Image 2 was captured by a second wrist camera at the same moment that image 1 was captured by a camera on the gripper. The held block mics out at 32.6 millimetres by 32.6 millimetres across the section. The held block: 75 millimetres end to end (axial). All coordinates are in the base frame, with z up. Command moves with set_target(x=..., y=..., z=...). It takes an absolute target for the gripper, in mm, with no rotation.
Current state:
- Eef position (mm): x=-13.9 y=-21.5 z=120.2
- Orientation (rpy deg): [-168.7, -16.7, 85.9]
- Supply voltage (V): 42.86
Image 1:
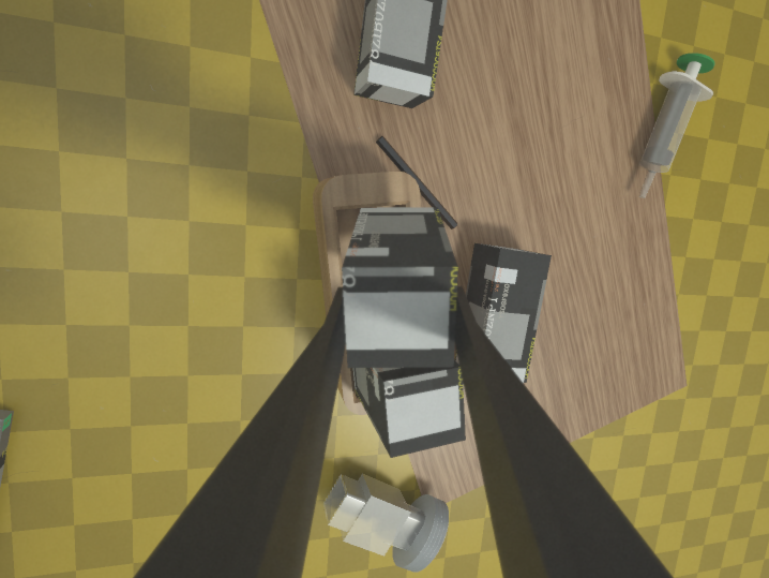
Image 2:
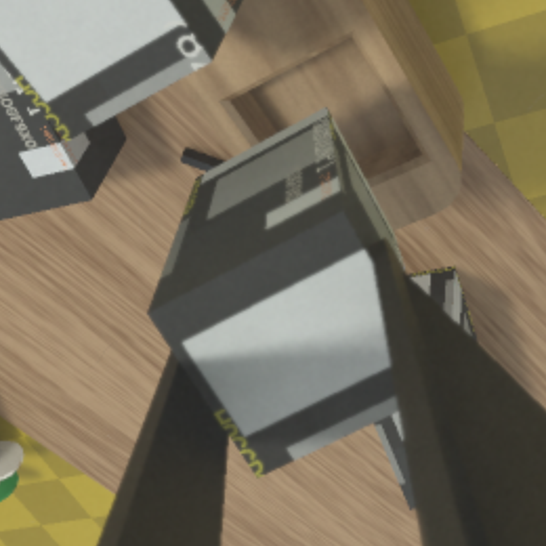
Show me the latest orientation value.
[-168.7, -16.7, 85.9]
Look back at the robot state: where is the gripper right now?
x=-13.9 y=-21.5 z=120.2
